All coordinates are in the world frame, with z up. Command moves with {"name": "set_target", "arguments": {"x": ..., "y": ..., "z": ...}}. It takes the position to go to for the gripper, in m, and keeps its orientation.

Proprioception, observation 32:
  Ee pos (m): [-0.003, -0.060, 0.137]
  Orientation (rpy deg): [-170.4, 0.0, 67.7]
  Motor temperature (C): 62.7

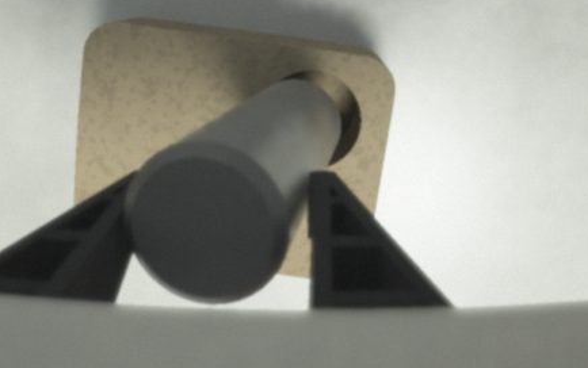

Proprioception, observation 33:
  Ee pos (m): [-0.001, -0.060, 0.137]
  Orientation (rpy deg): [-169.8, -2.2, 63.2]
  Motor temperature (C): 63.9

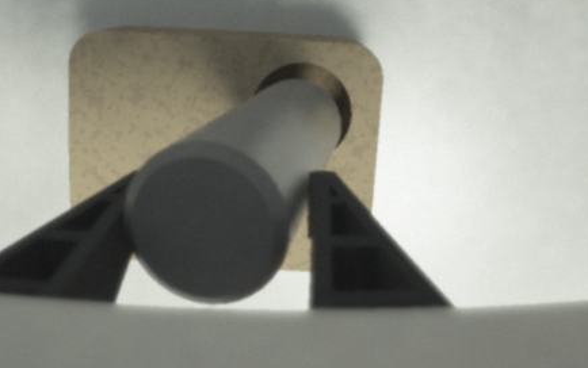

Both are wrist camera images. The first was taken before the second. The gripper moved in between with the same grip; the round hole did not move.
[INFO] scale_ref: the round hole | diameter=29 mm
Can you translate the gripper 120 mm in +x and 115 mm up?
{"name": "set_target", "arguments": {"x": 0.119, "y": -0.060, "z": 0.252}}

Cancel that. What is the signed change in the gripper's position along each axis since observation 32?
[0.002, 0.000, 0.000]

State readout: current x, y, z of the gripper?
[-0.001, -0.060, 0.137]
